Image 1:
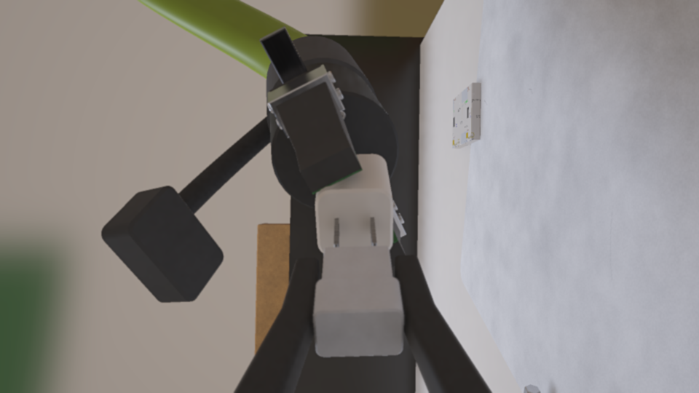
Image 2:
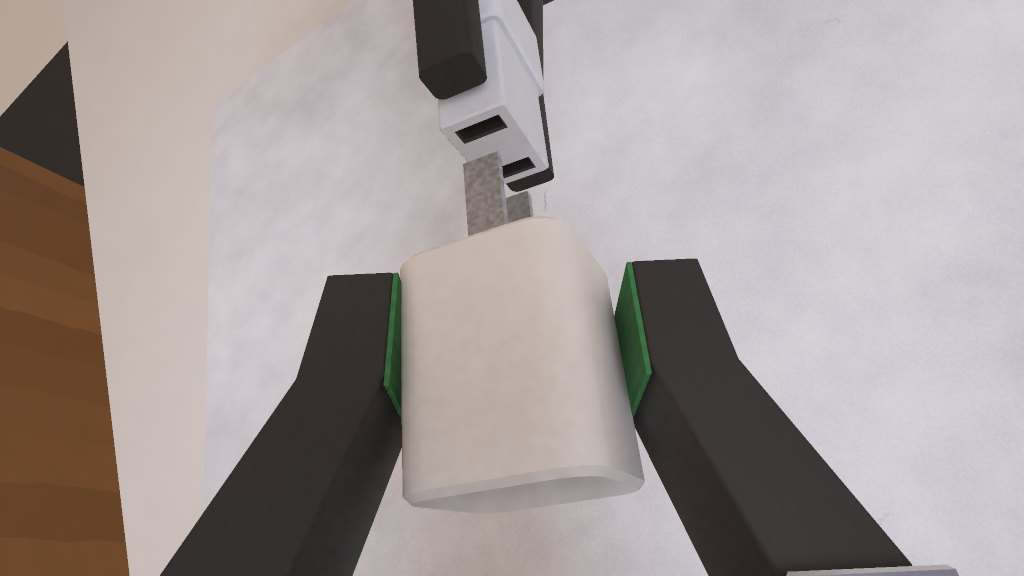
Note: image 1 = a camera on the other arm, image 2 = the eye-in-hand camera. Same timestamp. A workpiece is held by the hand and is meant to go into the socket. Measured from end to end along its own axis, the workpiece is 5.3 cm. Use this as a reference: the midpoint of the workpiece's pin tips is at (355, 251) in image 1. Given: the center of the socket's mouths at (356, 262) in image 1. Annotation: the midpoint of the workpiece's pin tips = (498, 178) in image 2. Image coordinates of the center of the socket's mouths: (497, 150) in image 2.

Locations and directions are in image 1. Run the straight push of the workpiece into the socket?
Yes. It's lined up and straight, so slide it straight in.
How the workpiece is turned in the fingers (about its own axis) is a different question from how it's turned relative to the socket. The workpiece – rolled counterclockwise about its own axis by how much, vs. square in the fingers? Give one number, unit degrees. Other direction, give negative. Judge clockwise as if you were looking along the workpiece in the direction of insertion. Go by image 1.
23
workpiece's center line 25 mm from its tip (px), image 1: (354, 216)
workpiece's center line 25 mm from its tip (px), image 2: (511, 309)
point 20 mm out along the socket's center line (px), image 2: (507, 246)
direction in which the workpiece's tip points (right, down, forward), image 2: [-0.09, -0.89, 0.44]
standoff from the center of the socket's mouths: 6 mm
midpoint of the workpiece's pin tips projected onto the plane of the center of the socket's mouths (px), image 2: (495, 149)
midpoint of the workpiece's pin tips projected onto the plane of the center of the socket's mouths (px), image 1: (355, 262)
